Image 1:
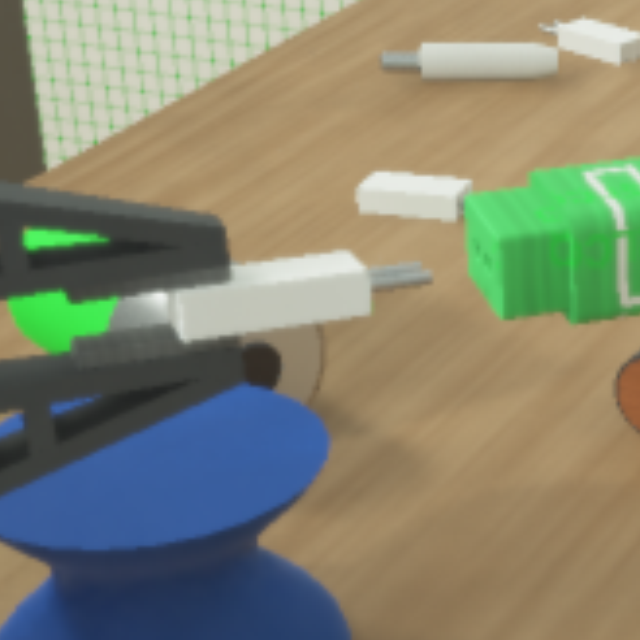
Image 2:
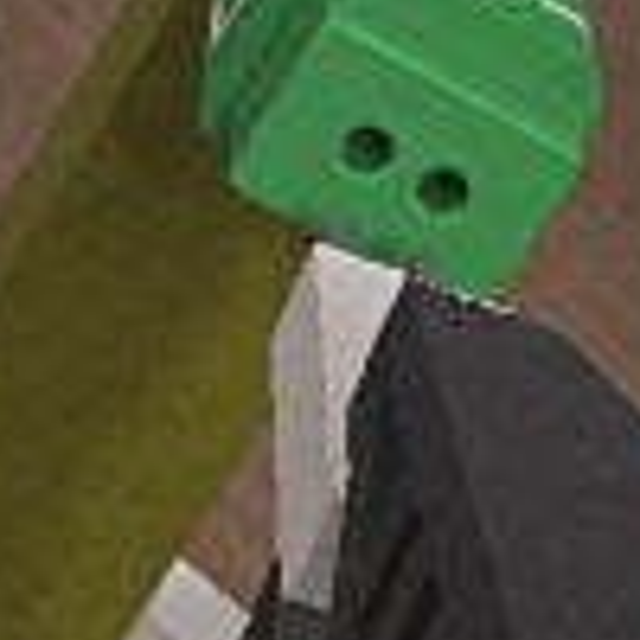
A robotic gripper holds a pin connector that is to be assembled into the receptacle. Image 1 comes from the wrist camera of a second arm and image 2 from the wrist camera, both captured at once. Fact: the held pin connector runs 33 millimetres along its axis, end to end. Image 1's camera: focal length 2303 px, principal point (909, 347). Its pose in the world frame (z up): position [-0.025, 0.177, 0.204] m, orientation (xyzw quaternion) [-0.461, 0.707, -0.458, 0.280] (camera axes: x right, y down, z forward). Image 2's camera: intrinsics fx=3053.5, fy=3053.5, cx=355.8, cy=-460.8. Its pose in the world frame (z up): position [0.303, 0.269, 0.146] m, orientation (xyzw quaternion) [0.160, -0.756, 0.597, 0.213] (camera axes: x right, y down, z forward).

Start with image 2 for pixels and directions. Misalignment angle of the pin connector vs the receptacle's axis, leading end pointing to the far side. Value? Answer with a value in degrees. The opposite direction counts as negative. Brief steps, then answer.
If it were straight, the pin connector would be seen about 26° from end-on
It's seen about 27° from end-on
Its back end leans 27 - 26 = 1° to the far side, so its leading end points to the near side
Final answer: -1
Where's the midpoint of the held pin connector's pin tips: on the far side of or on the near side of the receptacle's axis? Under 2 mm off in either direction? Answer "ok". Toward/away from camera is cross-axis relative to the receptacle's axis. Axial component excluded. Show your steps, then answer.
Image 2: leading end at (381, 247), receptacle at (404, 173)
Image 1: leading end at (425, 272), receptacle at (481, 257)
Let g be the gap along the axis, d the offset away from image 2's camera, and s the offset to the right in image 2
s ≈ -1.5 mm
In image 2 it looks 4.0 mm out along the axis: 0.42 g + 0.91 d + 0.01 s = 4.0
In image 1 it looks 7.7 mm out along the axis: 0.98 g - 0.04 d - 0.21 s = 7.7
Solving: g = 7.6 mm, d = 0.9 mm
Final answer: ok
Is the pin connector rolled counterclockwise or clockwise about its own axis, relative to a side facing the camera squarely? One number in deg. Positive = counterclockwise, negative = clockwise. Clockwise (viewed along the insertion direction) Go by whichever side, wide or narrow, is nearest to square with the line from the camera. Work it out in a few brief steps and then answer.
Across its leading end, its midline runs from (323, 226) to (439, 268)
Square to the camera, that would run from (319, 255) to (444, 240)
So it's rolled about 29° clockwise
Final answer: -29
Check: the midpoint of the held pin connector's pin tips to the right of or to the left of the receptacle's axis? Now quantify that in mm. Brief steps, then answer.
Leading end at (381, 247), receptacle at (404, 173)
Gap along the axis ≈ 7.6 mm
Pushed straight in, it lands at (379, 187)
Its miss has a component of 25.4 px left
Scale that way ≈ 17.23 px/mm
Offset = 25.4 / 17.23 = 1.5 mm
Final answer: Left, 1.5 mm
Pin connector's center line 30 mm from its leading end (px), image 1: (197, 304)
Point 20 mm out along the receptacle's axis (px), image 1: (333, 278)
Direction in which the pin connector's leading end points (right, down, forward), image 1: [0.89, -0.15, 0.42]
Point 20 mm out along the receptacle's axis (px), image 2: (413, 341)
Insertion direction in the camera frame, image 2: [-0.01, -0.23, 0.97]
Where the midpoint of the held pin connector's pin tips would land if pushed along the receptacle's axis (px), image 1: (481, 265)
